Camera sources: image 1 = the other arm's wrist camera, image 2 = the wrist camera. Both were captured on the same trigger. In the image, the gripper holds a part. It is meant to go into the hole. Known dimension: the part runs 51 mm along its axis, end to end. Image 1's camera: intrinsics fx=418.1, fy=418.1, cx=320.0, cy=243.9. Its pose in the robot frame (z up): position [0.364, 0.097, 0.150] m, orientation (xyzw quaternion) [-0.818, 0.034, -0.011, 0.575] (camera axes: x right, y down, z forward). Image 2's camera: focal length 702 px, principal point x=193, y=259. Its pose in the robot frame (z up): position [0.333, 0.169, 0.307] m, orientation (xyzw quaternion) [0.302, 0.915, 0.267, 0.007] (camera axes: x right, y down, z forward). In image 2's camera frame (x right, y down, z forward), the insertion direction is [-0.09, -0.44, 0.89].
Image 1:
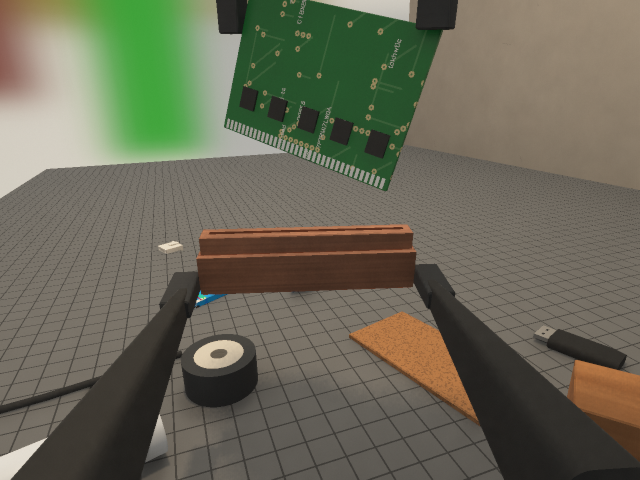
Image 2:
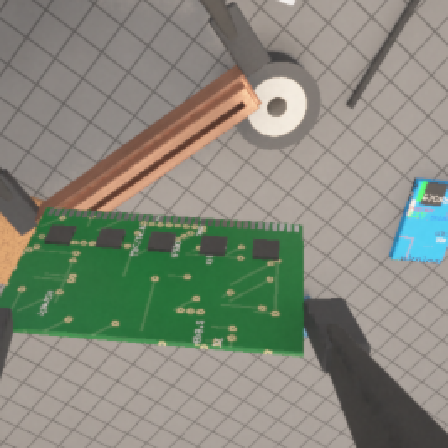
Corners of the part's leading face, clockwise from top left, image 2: x=52, y=207, x=297, y=223, x=297, y=228, x=52, y=211
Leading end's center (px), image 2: x=172, y=217
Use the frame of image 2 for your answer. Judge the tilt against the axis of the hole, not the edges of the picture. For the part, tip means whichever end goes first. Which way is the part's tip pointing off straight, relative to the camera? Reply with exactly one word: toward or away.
toward
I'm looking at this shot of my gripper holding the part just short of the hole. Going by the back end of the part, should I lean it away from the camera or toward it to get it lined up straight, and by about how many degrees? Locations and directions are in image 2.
Toward the camera, 10°
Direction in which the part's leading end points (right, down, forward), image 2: [0.12, -0.60, 0.79]
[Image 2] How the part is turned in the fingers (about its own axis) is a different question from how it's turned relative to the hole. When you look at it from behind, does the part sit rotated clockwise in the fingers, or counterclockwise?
counterclockwise
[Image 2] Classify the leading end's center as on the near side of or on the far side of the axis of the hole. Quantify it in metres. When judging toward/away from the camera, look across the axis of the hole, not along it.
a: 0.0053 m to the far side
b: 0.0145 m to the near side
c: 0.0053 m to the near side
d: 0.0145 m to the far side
a
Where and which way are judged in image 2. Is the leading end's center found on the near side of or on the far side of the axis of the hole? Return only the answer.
Far side
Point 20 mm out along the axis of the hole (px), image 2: x=148, y=194
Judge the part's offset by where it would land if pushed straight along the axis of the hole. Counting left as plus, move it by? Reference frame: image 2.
6.1 mm
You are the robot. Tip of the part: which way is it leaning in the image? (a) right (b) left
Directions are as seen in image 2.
a
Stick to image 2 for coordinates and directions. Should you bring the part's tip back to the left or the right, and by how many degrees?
The left, 13°
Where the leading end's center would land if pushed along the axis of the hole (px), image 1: x=299, y=223
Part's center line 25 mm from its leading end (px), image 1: x=316, y=87
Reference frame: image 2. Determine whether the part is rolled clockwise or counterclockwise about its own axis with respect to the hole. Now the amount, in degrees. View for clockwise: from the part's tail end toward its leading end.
35° clockwise
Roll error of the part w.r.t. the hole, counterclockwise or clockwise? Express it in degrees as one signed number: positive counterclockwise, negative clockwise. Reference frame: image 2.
-35
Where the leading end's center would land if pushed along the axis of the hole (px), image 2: x=167, y=185
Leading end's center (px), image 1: x=298, y=156
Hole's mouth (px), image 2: x=146, y=171
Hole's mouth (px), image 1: x=307, y=230
